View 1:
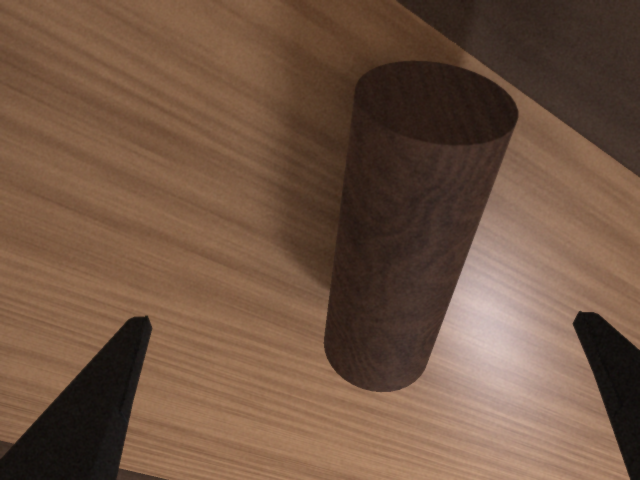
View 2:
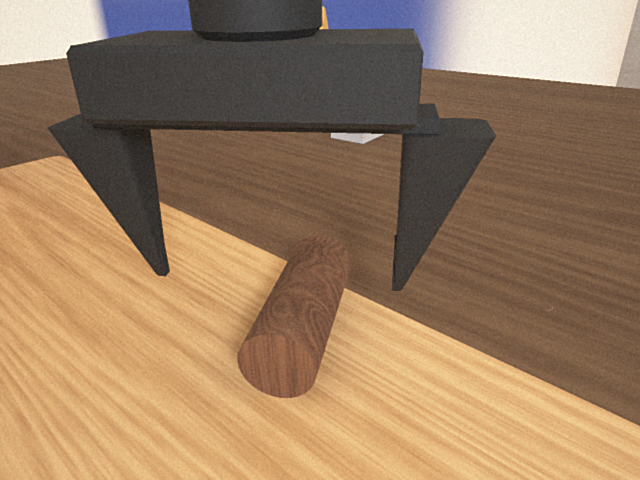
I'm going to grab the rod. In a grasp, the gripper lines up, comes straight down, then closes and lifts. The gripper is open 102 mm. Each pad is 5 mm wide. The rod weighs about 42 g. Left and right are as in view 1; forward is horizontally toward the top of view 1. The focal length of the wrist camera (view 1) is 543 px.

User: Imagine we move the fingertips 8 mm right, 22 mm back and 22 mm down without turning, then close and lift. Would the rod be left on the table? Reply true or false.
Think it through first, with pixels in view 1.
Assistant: Open fingertips: (210, 306) and (553, 302)
Their height above the table: 12 mm
Way in: clear.
The fingers overlap it by 21 mm from their tips.
Width at the pads: 32 mm
Once gripped, the pads press on it about 5° from head-on.
Weight: about 42 g
Center of mass: (399, 248), 29 mm horizontally from the middle of where it's gripped
The pads can hold that.
Answer: false
